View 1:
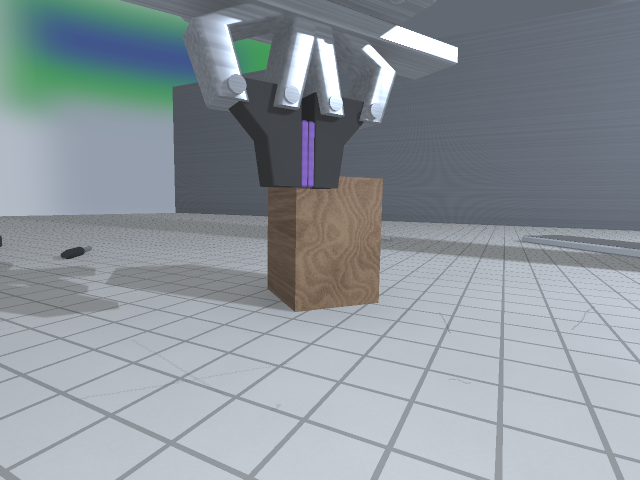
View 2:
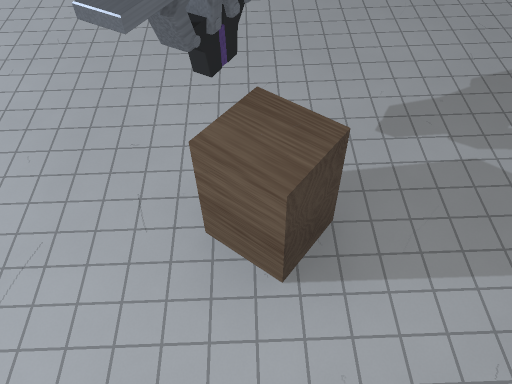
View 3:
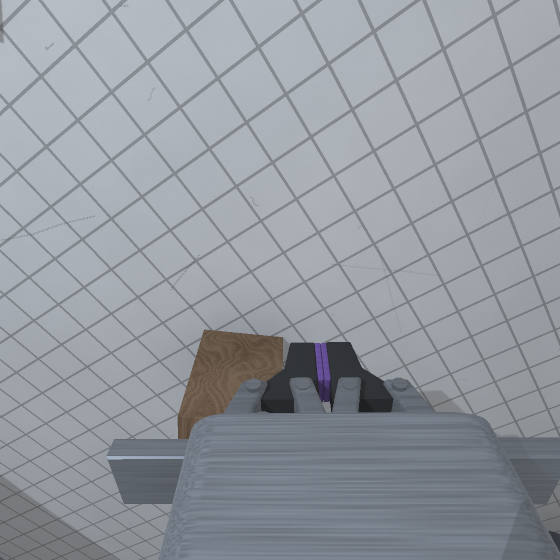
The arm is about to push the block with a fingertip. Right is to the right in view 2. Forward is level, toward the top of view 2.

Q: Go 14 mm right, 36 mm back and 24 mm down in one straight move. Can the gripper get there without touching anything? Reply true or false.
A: false
